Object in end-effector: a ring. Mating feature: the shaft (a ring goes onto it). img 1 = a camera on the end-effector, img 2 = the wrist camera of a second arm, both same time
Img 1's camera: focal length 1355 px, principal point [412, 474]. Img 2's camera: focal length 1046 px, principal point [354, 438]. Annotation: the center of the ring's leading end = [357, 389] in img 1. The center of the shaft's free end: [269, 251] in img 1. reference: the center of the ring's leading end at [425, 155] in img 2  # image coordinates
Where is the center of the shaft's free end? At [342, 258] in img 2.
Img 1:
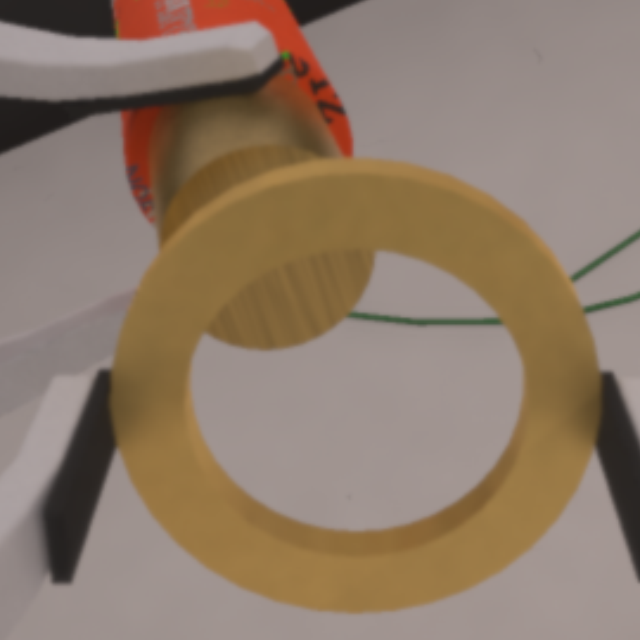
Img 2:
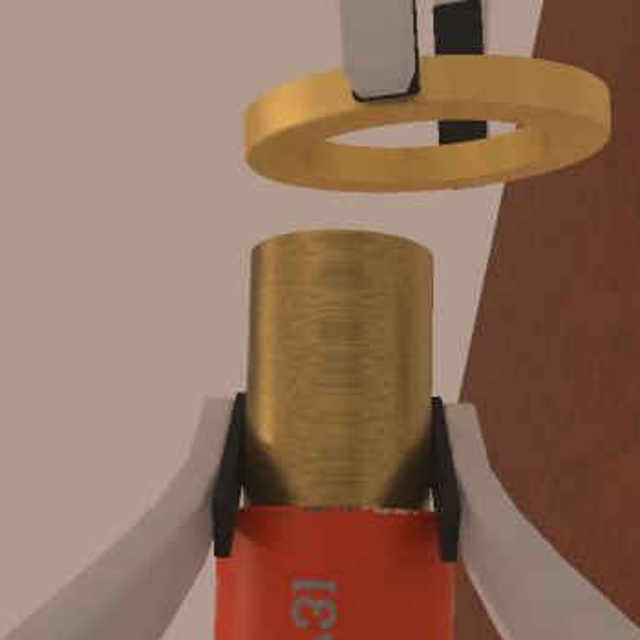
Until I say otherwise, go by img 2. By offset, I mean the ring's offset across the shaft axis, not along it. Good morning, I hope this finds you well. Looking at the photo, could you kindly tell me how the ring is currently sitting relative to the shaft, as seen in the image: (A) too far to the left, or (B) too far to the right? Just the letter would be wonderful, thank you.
B

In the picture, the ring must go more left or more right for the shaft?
More left

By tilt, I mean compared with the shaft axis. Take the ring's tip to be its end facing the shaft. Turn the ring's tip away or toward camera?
toward

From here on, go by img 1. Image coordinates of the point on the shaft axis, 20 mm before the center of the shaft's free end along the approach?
[293, 331]

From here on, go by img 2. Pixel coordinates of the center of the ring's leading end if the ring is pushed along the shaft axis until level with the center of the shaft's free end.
[424, 269]

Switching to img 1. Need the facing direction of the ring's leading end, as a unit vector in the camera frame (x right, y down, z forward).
[-0.03, -0.49, 0.87]

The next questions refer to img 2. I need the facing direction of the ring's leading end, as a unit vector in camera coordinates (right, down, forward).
[0.05, 1.00, 0.03]

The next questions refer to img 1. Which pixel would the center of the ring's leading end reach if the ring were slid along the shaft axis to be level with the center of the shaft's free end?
[334, 326]

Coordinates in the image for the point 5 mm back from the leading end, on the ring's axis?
[357, 412]

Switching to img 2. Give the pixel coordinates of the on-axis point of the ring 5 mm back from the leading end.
[423, 116]

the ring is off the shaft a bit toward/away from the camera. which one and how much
away, 4.3 mm

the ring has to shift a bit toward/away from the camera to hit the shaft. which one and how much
toward, 4.3 mm

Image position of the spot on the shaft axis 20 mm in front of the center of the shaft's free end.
[345, 104]

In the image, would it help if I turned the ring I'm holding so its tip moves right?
No

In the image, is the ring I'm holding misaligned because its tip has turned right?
Yes

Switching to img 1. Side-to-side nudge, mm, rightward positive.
-4.0 mm

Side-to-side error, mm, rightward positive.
4.0 mm

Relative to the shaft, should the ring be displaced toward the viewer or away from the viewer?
Toward the viewer

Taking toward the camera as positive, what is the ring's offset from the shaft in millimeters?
-10.4 mm
